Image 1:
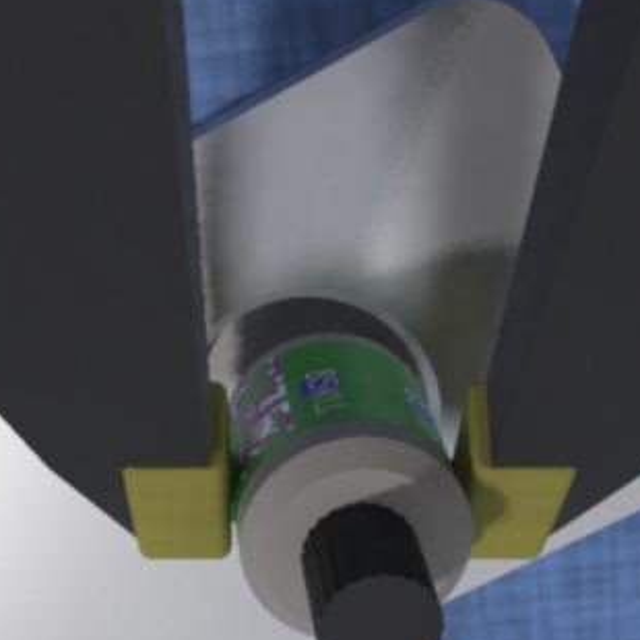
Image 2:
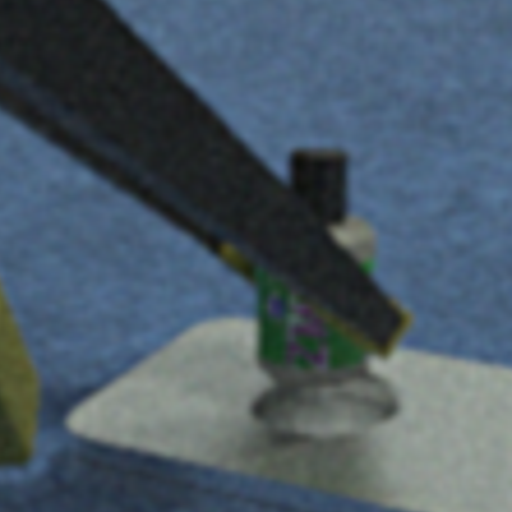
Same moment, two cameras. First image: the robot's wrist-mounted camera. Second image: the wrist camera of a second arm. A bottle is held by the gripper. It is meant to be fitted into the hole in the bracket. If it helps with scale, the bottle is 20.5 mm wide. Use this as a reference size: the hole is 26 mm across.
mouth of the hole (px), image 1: (307, 419)
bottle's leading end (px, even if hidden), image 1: (323, 419)
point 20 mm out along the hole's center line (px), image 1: (311, 487)
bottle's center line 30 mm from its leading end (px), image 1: (363, 567)
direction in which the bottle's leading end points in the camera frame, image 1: [-0.08, -0.47, 0.88]
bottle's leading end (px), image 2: (312, 374)
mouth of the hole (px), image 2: (325, 399)
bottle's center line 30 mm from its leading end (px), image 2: (317, 208)
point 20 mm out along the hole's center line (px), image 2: (324, 295)
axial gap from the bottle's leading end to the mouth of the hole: 0.0047 m
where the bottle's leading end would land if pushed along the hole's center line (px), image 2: (312, 398)
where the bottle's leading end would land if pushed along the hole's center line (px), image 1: (322, 404)
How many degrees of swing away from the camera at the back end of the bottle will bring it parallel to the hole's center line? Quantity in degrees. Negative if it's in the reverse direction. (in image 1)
-7
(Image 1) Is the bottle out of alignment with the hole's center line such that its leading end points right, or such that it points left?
left
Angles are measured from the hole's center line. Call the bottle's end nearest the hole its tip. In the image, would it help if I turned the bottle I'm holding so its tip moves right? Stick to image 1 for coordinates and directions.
Yes
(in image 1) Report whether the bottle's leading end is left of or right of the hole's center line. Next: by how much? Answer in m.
right, 0.0017 m
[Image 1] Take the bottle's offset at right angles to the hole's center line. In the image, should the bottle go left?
Yes
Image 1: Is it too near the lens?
Yes
